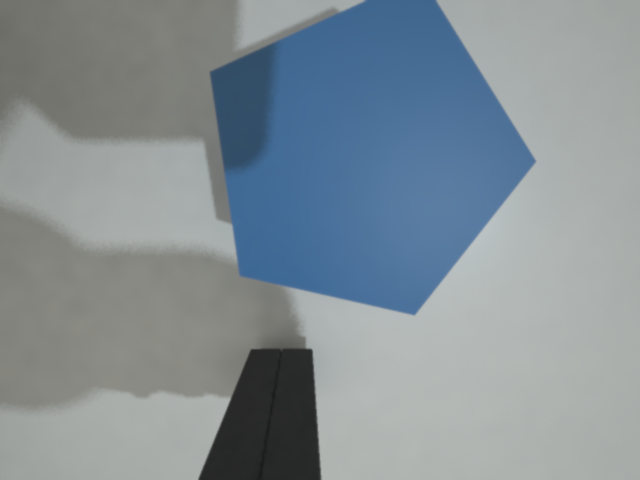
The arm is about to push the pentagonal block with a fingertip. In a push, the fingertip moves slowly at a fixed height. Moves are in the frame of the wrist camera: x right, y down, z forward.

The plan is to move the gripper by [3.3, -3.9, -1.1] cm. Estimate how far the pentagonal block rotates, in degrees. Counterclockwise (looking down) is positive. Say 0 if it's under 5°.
26

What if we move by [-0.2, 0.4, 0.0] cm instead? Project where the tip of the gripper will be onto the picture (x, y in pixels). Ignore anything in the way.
[275, 395]

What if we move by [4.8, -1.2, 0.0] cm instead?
[444, 341]

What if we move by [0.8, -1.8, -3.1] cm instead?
[303, 360]
